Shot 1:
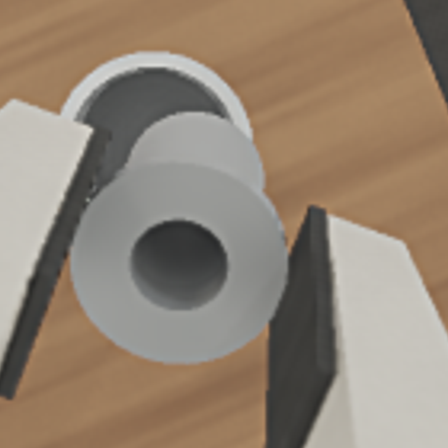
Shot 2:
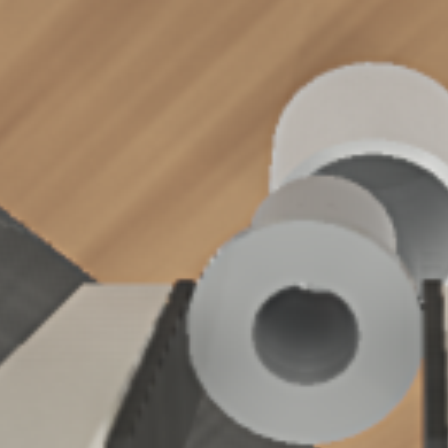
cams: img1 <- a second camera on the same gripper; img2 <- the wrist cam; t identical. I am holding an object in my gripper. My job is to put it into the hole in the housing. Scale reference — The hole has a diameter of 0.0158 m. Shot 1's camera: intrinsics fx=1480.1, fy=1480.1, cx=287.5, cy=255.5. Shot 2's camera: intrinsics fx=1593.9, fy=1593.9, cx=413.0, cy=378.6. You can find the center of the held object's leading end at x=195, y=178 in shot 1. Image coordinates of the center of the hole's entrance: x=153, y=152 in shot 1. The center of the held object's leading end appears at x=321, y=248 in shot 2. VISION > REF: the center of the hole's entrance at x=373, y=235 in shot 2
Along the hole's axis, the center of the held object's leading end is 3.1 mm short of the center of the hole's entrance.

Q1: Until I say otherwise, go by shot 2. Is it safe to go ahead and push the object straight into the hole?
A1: Not yet. Tilt the object's rear end 16 degrees further from the camera, pivoting on its tip. Shift the object 0.004 m to the right. Then slide it straight in.

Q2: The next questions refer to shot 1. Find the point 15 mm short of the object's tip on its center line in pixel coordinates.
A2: x=184, y=236

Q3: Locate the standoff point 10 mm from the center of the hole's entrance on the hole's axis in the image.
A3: x=153, y=157

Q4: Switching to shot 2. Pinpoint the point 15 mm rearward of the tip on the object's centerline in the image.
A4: x=310, y=306

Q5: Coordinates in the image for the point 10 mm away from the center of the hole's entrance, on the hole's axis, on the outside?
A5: x=372, y=302

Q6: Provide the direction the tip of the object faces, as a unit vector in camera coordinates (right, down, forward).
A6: [0.00, -0.37, 0.93]

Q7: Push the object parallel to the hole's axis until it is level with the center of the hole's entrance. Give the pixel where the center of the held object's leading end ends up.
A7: x=322, y=228

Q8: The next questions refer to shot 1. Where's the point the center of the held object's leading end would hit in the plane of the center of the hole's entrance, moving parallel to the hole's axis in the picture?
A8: x=194, y=176
